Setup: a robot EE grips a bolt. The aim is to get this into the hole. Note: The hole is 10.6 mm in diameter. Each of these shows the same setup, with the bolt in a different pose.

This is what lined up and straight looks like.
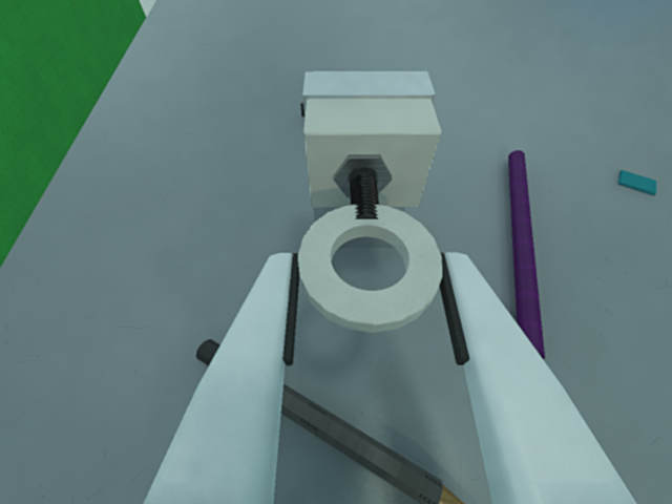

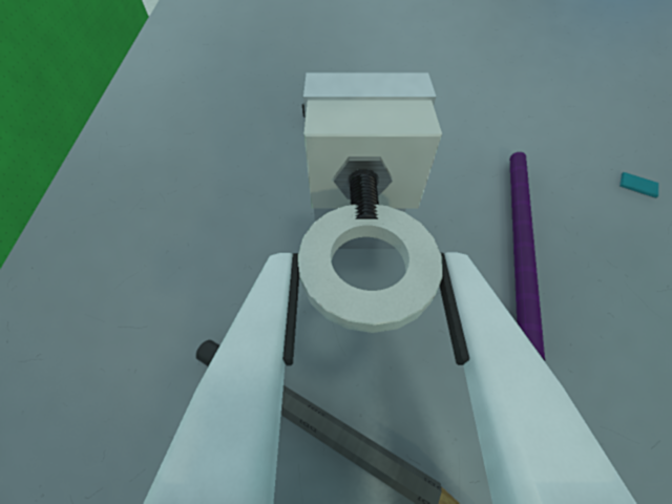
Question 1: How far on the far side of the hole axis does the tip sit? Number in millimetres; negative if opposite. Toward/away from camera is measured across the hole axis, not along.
0

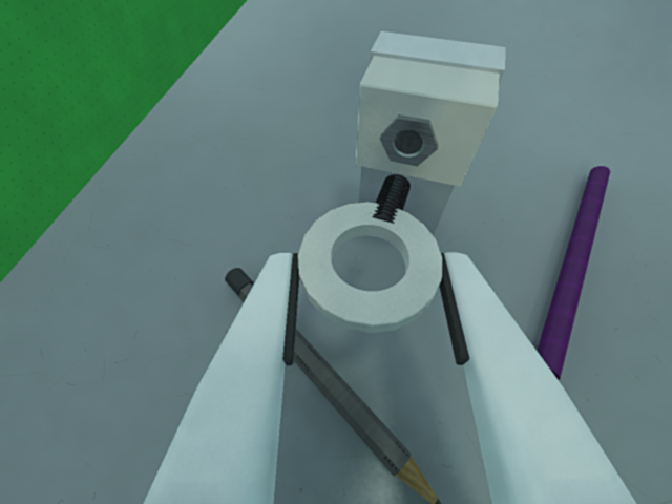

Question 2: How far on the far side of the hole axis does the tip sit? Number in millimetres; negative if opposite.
5

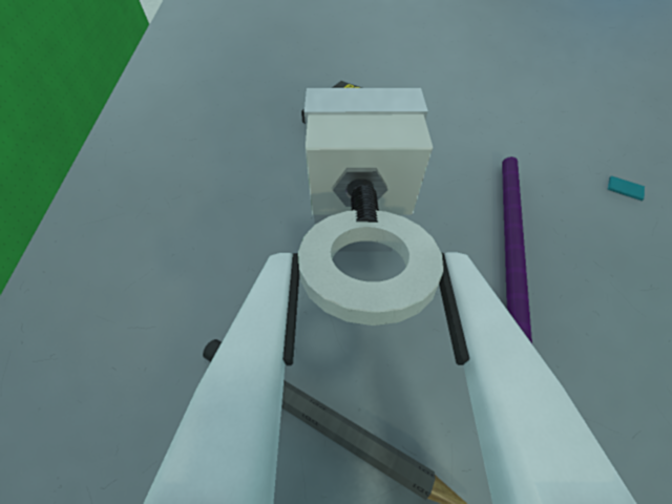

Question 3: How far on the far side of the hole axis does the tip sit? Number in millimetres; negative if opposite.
-2

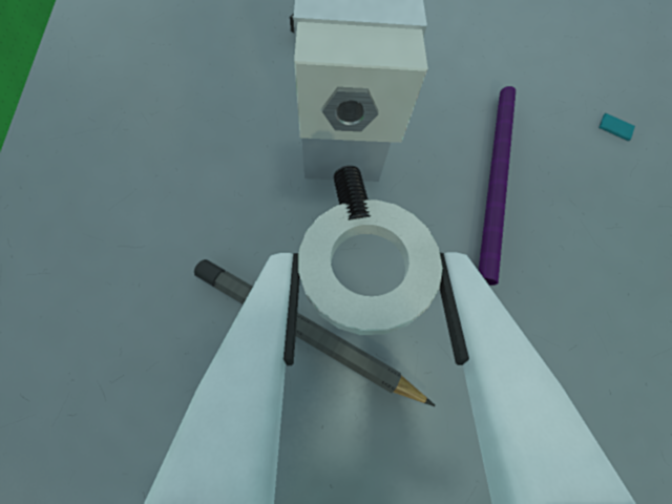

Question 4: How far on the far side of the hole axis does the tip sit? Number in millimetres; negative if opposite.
0

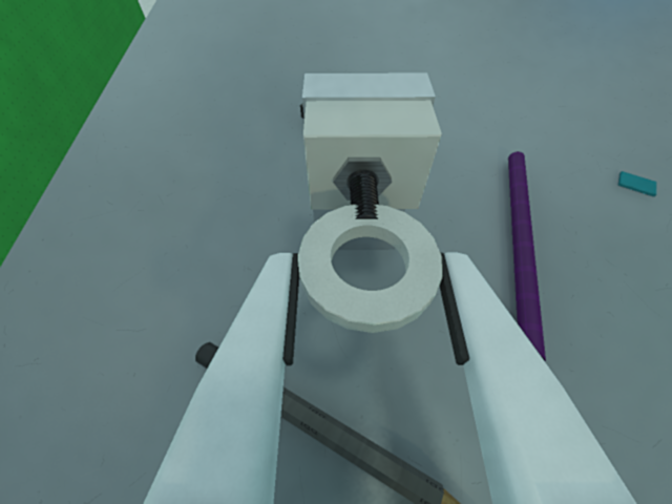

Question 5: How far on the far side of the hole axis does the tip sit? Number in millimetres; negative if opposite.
0

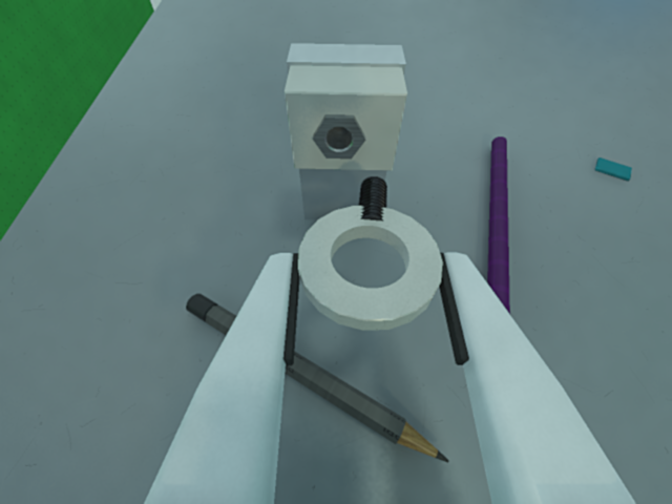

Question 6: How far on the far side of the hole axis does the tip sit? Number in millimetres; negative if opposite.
4

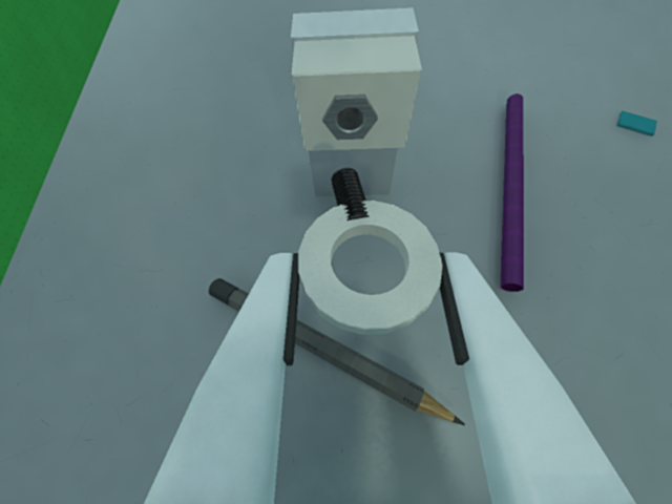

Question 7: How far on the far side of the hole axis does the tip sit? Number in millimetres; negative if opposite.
1
